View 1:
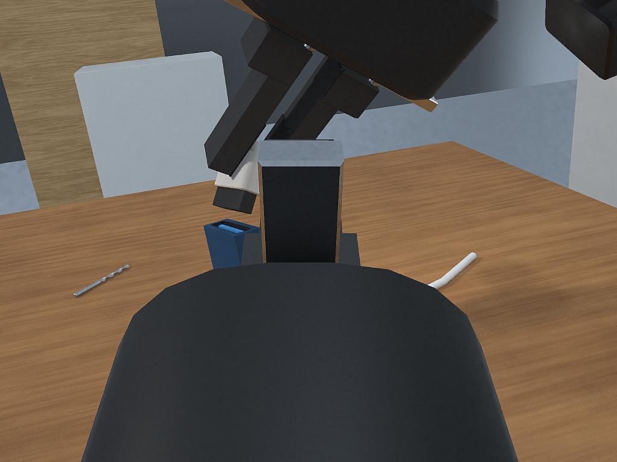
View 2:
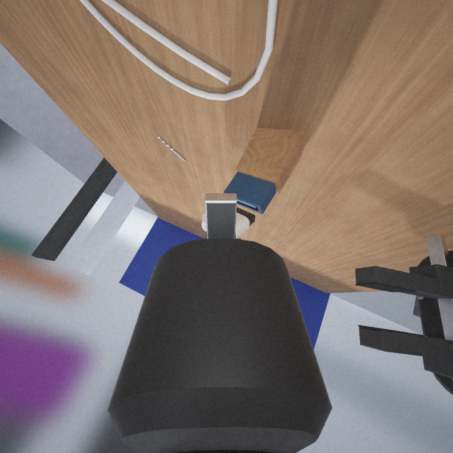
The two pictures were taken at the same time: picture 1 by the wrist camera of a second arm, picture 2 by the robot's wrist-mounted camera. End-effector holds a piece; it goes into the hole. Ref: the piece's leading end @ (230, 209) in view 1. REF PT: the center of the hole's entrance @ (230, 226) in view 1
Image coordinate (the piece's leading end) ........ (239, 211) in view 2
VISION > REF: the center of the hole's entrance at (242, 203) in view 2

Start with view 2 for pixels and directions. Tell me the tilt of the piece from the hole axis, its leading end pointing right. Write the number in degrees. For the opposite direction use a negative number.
15
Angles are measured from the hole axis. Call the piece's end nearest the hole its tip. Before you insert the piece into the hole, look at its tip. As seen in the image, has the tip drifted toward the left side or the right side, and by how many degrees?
The right side, 15 degrees
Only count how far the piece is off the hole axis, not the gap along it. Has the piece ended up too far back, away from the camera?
No
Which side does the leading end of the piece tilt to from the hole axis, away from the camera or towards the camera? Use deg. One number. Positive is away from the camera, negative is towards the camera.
28
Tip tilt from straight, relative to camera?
28° away from the camera.
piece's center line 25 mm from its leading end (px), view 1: (245, 161)
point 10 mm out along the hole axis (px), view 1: (226, 207)
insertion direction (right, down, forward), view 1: [0.17, 0.95, 0.26]
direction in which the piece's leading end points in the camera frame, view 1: [-0.28, 0.96, -0.04]
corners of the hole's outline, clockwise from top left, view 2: (226, 194), (257, 207), (259, 211), (229, 199)
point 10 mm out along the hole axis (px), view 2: (236, 212)
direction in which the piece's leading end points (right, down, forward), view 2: [0.64, -0.47, 0.61]
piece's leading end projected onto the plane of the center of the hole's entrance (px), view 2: (244, 203)
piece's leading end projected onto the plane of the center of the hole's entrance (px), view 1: (234, 226)
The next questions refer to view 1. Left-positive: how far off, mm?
-2.1 mm
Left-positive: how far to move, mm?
2.1 mm
